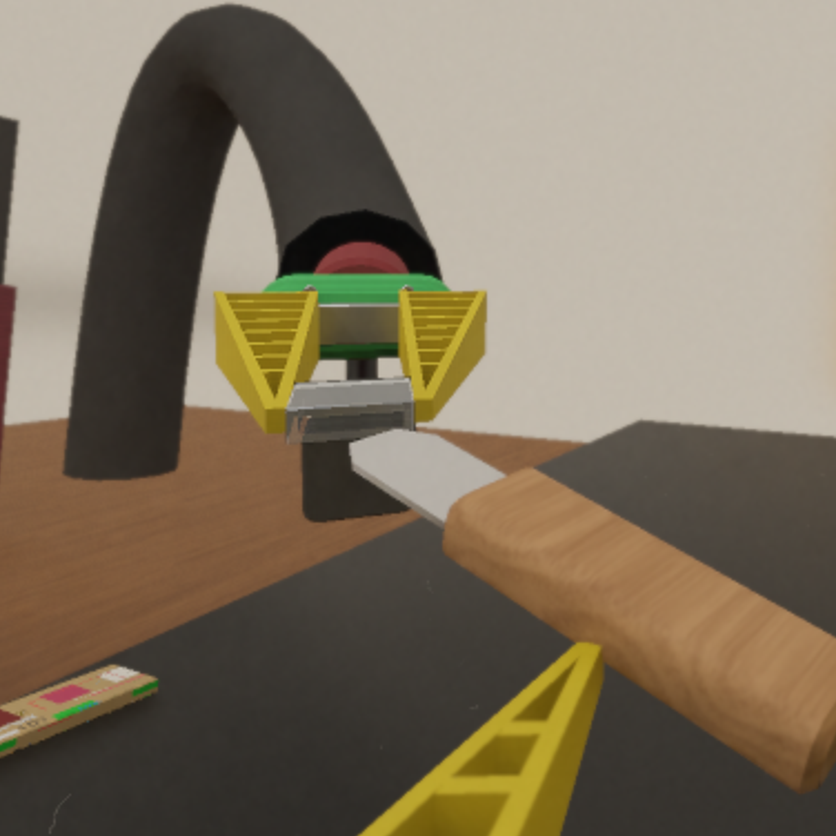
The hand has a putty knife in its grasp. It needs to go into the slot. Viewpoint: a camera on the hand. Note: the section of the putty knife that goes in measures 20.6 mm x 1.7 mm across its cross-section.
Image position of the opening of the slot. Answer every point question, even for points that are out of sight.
(352, 422)

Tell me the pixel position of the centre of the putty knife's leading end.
(373, 437)

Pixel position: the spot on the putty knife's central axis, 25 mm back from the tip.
(449, 483)

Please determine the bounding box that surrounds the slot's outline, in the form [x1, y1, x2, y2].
[297, 411, 403, 434]

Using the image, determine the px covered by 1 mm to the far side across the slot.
4.0

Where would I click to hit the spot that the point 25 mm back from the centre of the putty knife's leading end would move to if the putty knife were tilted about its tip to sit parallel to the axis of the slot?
(373, 477)

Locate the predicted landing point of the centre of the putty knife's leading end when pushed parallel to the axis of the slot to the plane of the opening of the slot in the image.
(373, 414)

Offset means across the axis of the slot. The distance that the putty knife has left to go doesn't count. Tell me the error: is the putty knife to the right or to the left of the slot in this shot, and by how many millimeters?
To the right, 5 millimeters

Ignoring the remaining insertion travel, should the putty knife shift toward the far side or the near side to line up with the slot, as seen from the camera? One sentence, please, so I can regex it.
It should shift toward the far side.

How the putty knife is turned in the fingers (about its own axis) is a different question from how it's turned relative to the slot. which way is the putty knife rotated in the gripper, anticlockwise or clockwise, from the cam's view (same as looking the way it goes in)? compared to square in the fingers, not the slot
clockwise

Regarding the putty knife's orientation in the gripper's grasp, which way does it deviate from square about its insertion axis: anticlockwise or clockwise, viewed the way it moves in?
Clockwise

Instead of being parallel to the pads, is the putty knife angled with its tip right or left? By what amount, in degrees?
Left, 57 degrees

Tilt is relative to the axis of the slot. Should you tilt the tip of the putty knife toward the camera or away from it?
away

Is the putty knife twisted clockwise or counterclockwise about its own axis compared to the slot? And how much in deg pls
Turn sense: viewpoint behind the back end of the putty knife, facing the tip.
Clockwise, 2 degrees
